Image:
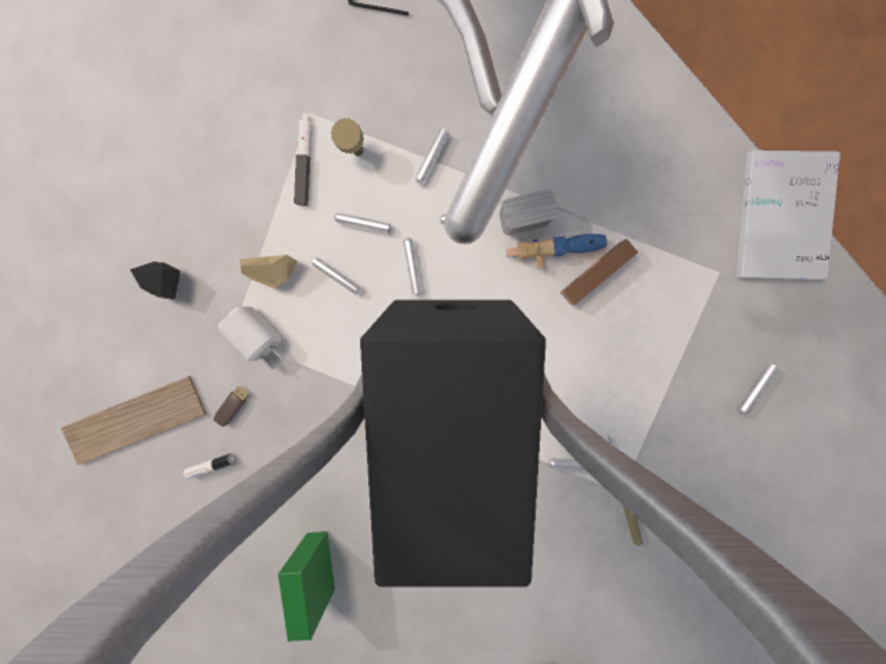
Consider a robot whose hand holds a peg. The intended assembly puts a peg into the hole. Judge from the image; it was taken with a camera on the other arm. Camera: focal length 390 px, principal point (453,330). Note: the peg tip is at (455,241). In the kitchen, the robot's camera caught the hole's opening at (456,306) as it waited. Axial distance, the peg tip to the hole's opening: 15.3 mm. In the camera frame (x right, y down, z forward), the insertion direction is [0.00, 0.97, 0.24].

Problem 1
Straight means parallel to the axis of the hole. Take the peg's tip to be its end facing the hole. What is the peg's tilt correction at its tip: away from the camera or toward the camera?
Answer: The tip needs 6° toward the camera.

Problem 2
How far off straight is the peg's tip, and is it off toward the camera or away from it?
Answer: 6°, away from the camera

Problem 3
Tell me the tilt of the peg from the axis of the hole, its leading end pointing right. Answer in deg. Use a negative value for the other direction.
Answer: -27
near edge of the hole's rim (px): (456,310)
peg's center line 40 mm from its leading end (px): (546,56)
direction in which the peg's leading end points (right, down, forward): [-0.45, 0.84, 0.31]
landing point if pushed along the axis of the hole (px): (455,307)
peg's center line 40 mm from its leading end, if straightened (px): (456,40)
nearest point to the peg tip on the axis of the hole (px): (456,241)
